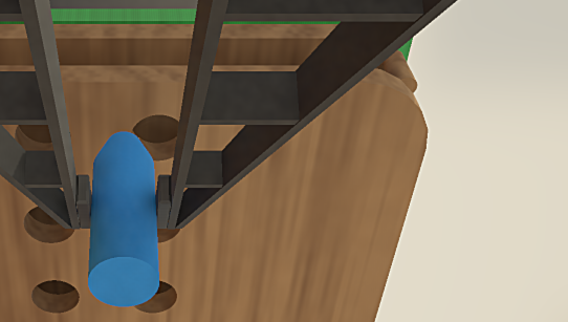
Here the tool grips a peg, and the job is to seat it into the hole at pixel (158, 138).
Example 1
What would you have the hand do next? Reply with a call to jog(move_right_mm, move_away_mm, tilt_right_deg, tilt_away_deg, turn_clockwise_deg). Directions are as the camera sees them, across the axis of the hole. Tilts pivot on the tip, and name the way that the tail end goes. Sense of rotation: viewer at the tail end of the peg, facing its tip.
jog(7.6, 5.6, 0, 0, 0)
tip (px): (123, 145)
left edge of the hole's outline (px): (130, 139)
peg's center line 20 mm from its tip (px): (123, 207)
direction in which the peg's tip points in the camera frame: [0.00, -0.65, 0.76]
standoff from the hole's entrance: 9.8 mm
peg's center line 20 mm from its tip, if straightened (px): (123, 207)
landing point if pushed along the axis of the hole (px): (123, 118)
